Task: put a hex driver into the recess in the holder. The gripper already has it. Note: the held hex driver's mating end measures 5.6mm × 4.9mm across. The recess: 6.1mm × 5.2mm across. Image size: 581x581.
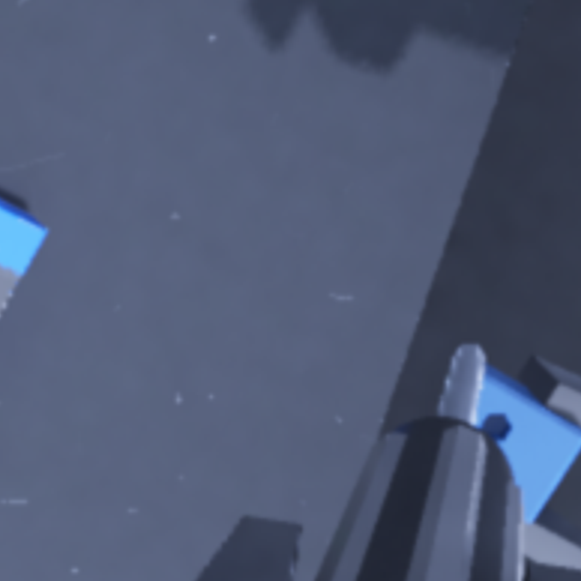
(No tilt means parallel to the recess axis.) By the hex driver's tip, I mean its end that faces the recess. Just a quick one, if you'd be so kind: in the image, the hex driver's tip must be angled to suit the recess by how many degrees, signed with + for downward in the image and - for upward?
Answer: +2°
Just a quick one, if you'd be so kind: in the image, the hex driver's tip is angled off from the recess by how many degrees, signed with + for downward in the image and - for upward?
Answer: -2°
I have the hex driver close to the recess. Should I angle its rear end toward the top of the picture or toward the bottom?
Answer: Top
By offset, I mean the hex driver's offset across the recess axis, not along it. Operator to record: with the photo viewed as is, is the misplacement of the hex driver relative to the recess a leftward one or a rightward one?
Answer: Leftward
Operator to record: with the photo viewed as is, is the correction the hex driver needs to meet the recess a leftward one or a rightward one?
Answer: Rightward
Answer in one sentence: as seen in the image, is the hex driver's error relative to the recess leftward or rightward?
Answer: Its error is leftward.
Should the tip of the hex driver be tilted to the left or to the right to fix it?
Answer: The tip should be tilted to the left.
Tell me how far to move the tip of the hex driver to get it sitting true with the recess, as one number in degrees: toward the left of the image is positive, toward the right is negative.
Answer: 6°
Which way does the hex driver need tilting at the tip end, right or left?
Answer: Left
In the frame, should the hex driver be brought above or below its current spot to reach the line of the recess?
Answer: Below
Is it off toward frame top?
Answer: Yes
